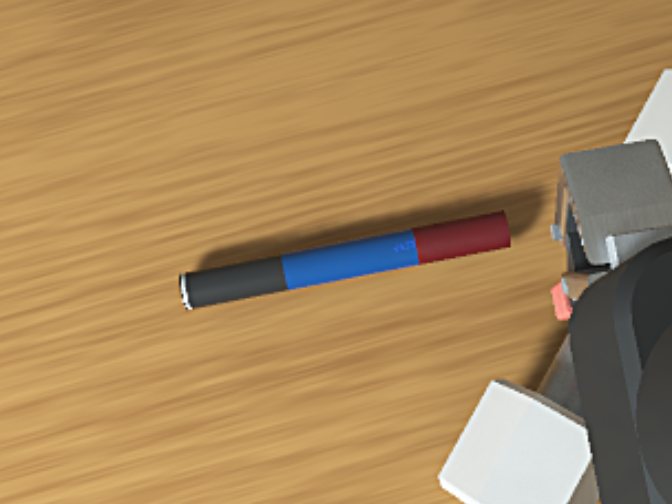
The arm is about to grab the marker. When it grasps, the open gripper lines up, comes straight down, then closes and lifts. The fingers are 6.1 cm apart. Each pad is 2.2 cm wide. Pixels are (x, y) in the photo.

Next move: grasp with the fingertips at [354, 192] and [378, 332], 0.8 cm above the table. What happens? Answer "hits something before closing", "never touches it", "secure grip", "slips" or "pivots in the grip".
secure grip
